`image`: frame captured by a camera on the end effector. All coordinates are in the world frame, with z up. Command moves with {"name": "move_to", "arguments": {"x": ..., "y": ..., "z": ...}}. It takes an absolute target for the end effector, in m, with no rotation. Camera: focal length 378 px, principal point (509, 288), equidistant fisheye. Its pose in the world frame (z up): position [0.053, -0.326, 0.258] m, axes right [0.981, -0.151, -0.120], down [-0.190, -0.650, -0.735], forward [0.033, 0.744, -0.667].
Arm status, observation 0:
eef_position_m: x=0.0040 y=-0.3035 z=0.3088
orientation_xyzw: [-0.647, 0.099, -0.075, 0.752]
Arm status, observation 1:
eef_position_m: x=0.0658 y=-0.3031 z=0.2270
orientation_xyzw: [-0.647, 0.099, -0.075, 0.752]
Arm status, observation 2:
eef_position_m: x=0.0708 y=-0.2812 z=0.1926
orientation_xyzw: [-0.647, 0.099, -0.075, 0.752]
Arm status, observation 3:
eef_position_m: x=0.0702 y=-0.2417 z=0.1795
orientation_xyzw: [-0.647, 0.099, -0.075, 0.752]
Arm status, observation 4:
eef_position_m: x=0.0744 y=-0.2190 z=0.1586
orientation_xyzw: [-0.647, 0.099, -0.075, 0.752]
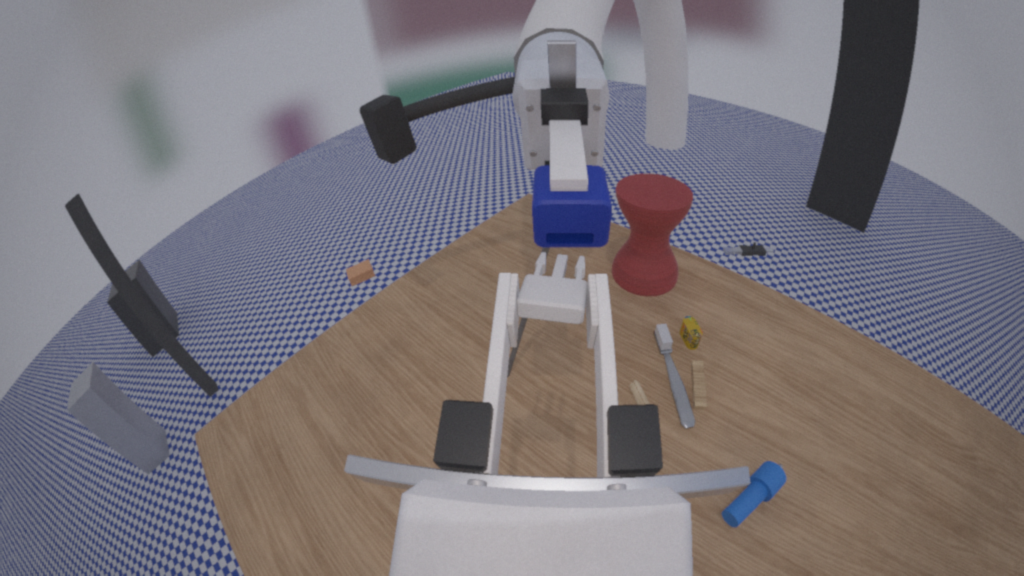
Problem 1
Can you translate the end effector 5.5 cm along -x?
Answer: {"name": "move_to", "arguments": {"x": 0.0194, "y": -0.2190, "z": 0.1586}}

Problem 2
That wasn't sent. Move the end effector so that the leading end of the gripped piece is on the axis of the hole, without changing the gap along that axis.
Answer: {"name": "move_to", "arguments": {"x": 0.0779, "y": -0.2197, "z": 0.1572}}

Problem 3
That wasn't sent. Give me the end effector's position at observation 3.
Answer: x=0.0702 y=-0.2417 z=0.1795

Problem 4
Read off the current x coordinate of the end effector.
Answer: 0.0744 m
